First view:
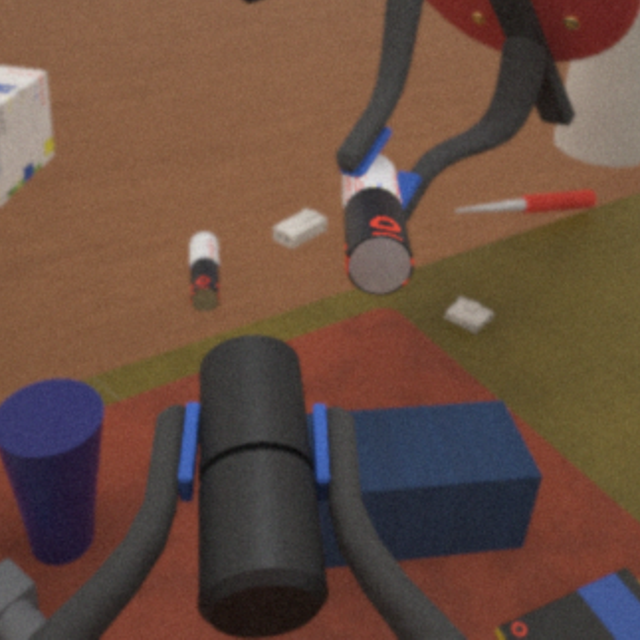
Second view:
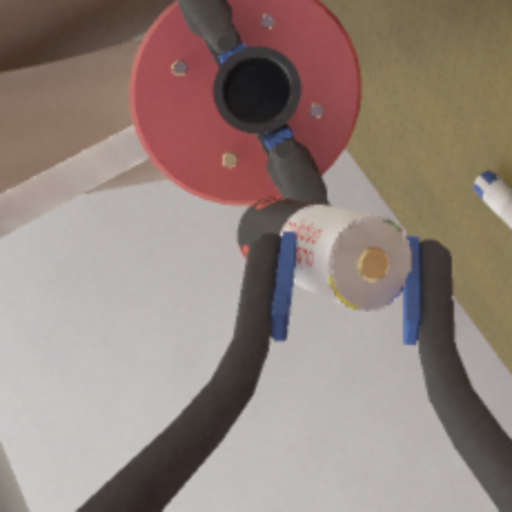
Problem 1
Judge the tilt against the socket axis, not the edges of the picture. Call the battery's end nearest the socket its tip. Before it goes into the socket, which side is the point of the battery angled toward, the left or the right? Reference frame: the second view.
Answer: It's angled toward the left.

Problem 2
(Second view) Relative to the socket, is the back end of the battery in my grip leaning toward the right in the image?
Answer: Yes

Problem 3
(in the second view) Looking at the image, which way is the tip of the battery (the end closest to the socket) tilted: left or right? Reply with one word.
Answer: left

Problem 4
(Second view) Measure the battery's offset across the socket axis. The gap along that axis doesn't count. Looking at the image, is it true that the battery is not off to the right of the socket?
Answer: No

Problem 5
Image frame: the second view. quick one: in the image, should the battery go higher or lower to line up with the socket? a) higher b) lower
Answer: a
